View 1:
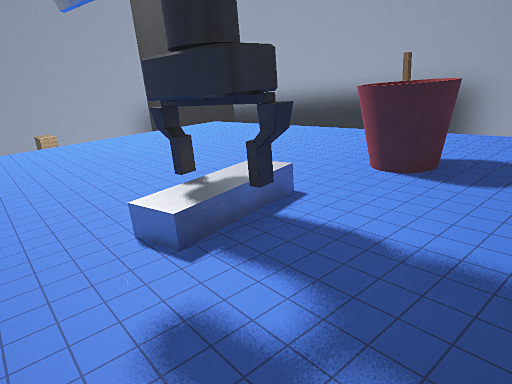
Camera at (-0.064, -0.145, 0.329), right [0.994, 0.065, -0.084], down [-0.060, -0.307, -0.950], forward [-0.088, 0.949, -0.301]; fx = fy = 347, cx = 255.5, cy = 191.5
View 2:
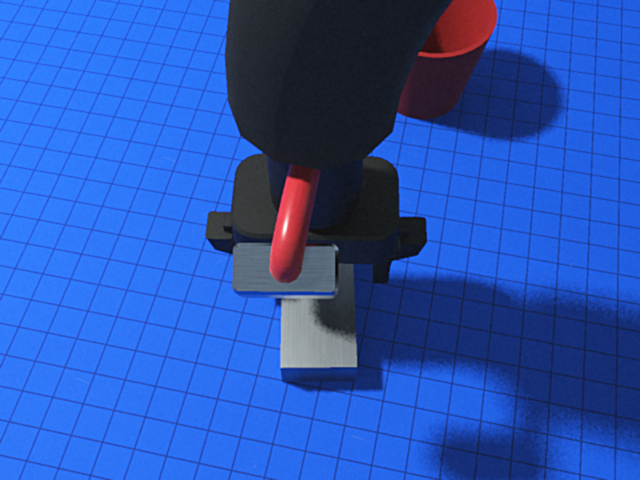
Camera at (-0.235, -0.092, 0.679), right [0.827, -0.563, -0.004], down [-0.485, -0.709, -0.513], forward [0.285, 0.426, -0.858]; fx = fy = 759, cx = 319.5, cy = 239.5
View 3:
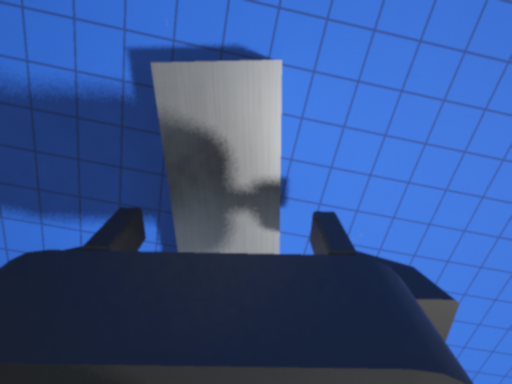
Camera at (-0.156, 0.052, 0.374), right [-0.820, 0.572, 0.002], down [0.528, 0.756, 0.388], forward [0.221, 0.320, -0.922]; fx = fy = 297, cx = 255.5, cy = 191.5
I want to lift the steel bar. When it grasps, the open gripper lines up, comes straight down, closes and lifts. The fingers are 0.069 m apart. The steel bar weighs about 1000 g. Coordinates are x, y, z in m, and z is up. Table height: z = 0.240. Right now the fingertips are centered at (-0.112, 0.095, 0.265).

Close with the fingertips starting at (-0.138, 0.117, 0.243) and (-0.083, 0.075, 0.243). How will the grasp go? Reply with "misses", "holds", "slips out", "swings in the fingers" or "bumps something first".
holds
